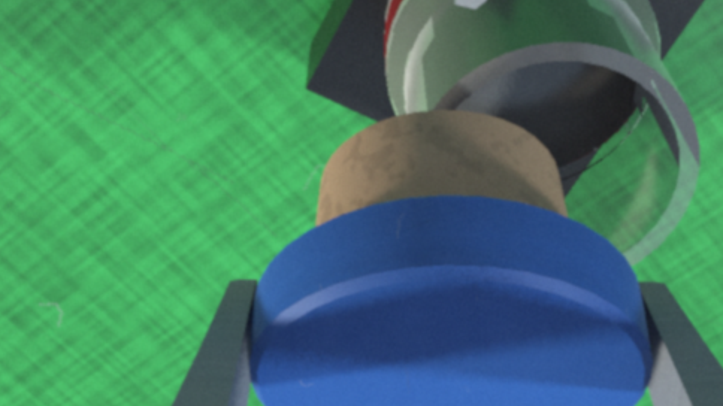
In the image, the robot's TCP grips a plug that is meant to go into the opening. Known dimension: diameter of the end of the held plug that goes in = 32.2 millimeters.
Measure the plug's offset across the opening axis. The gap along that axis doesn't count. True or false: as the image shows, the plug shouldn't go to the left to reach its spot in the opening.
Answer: True

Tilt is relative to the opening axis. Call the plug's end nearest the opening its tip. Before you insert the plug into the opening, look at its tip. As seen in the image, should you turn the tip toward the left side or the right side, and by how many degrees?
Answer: The left side, 5 degrees

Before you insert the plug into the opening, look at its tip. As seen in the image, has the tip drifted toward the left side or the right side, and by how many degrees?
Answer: The right side, 5 degrees

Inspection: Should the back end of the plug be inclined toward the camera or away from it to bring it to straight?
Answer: The back end should be inclined 20° toward the camera.

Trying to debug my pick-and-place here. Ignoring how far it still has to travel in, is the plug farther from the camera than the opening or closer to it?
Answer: Closer
